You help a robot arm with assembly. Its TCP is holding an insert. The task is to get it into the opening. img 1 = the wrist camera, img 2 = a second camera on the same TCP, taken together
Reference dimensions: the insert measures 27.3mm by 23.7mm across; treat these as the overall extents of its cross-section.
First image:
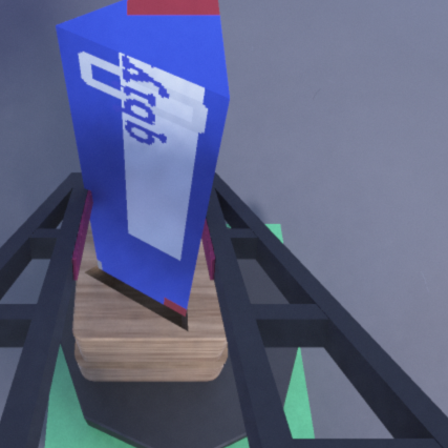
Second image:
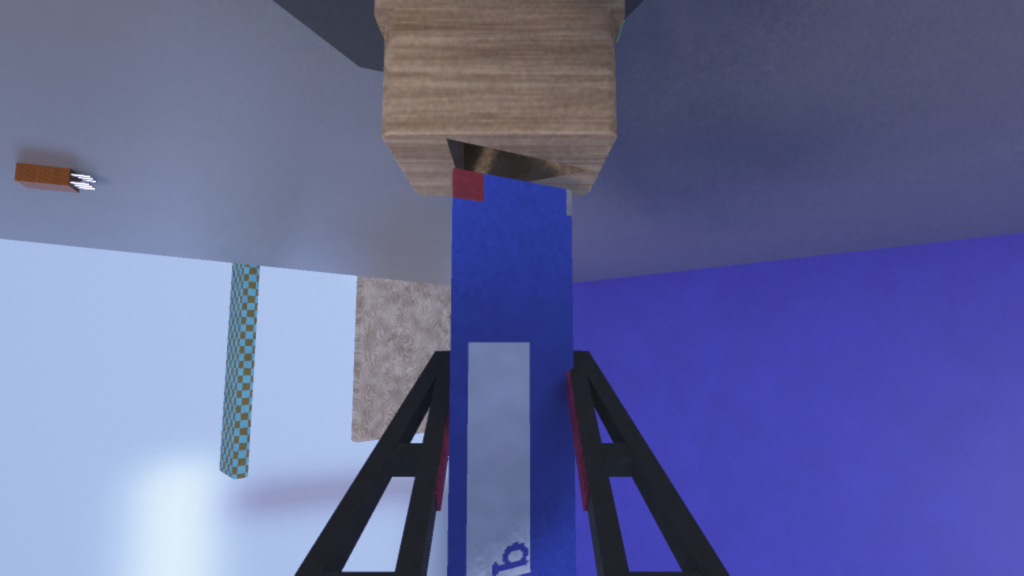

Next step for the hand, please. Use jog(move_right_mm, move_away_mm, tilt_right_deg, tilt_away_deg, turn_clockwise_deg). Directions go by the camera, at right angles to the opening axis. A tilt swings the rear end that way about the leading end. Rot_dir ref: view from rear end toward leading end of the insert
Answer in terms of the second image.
jog(0.9, 0.5, 0, 0, 0)
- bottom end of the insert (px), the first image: [154, 267]
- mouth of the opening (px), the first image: [151, 272]
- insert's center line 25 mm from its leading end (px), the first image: [156, 226]
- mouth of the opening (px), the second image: [501, 170]
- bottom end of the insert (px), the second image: [497, 190]
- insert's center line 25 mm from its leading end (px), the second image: [496, 307]
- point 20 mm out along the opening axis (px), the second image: [501, 261]
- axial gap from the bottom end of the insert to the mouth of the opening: 4.6 mm
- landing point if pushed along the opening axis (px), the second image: [497, 169]
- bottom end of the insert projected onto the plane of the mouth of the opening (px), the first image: [154, 274]

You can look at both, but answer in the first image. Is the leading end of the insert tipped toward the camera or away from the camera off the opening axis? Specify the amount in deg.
0 degrees
